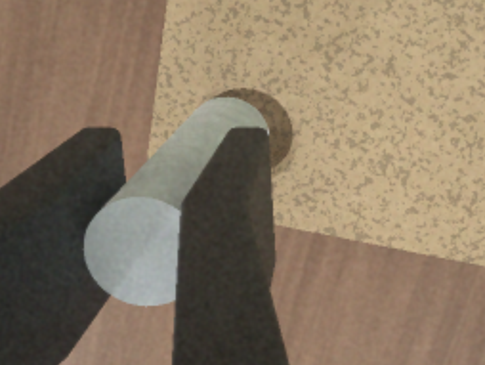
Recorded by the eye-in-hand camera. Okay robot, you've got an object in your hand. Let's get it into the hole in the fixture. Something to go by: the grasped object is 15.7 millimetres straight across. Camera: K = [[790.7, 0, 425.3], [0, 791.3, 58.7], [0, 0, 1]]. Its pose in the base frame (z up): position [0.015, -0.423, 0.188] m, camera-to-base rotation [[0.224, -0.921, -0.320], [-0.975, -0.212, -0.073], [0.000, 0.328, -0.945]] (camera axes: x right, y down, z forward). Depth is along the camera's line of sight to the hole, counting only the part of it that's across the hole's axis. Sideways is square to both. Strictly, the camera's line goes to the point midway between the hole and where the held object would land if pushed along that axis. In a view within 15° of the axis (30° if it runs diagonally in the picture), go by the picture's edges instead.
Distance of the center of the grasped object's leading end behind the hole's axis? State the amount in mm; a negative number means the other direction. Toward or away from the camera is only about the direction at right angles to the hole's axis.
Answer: -4.4
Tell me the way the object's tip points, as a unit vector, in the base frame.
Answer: [-0.10, -0.02, -0.99]
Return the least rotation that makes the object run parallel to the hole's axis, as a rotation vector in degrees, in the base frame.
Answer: [1, -6, 0]
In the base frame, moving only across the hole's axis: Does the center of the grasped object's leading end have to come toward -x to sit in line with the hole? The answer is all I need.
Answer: Yes
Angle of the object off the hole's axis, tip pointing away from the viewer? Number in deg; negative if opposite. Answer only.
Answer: +5.2
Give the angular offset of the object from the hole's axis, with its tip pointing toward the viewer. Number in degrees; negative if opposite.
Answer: -5.2
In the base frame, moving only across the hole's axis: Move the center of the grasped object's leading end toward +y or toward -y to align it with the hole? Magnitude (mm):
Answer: -y, 1.3 mm
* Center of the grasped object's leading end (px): (228, 136)
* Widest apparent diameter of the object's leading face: 84 px
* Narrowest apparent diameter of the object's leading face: 77 px
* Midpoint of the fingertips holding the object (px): (179, 198)
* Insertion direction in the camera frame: [0.00, -0.33, 0.94]
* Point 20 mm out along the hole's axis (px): (220, 180)
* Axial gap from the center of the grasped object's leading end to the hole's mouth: 12.1 mm
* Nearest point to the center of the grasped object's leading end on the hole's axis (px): (230, 161)
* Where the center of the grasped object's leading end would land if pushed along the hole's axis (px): (242, 111)
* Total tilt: 5.8°
